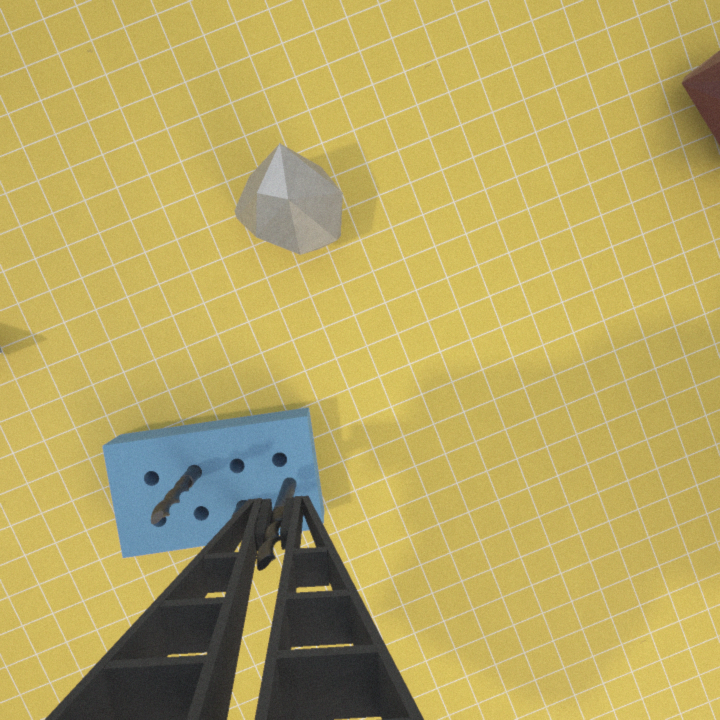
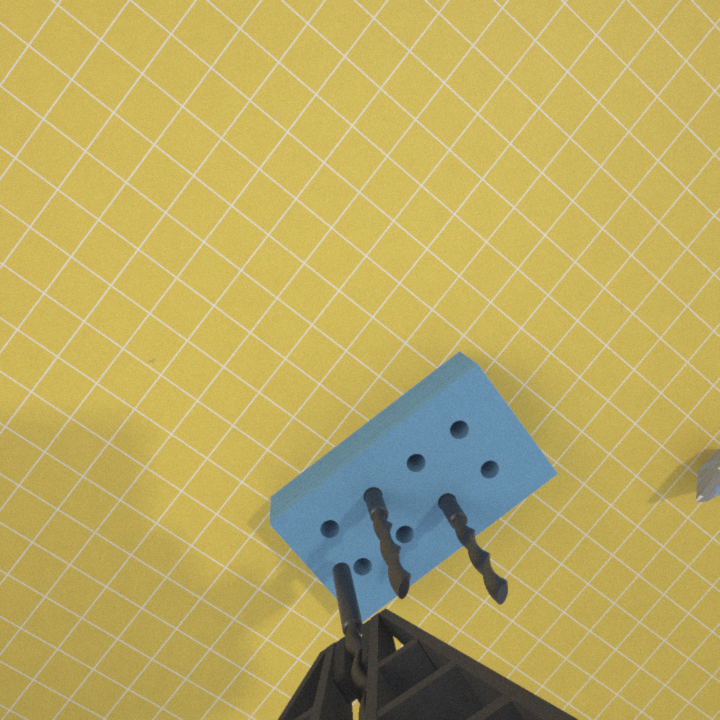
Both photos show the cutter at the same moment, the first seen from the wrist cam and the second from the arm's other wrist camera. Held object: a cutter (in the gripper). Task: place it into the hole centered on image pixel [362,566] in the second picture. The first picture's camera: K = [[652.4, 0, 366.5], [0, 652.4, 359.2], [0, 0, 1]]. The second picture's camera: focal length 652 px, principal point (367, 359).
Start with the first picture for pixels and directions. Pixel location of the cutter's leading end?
(289, 483)

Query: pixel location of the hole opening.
(279, 459)

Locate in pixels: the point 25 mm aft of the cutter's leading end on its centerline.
(279, 516)

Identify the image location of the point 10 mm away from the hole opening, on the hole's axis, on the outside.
(276, 468)

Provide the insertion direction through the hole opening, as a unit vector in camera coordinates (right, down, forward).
[-0.05, -0.09, 0.99]

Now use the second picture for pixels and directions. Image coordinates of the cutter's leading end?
(341, 569)

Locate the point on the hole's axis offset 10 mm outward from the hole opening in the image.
(368, 590)

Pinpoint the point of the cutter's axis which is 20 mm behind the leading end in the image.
(351, 621)

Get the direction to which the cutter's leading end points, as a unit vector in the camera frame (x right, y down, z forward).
[-0.13, -0.16, 0.98]

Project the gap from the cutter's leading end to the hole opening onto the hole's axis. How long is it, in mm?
6 mm

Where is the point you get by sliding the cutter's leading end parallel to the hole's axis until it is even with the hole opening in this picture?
(338, 556)

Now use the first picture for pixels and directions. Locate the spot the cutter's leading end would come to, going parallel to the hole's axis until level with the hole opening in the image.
(291, 477)

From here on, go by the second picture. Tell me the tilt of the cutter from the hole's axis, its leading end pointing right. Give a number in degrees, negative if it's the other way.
-1

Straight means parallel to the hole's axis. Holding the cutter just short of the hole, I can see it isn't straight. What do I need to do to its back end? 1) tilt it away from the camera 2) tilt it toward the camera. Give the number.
1

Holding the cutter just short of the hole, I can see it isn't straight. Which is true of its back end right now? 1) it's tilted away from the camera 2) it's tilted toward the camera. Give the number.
2

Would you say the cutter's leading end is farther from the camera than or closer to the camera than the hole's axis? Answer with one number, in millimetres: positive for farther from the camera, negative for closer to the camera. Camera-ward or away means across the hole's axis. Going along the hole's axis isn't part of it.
-4

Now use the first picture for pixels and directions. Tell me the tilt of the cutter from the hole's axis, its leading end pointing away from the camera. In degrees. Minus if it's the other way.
-2

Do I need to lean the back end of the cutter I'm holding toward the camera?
Yes.
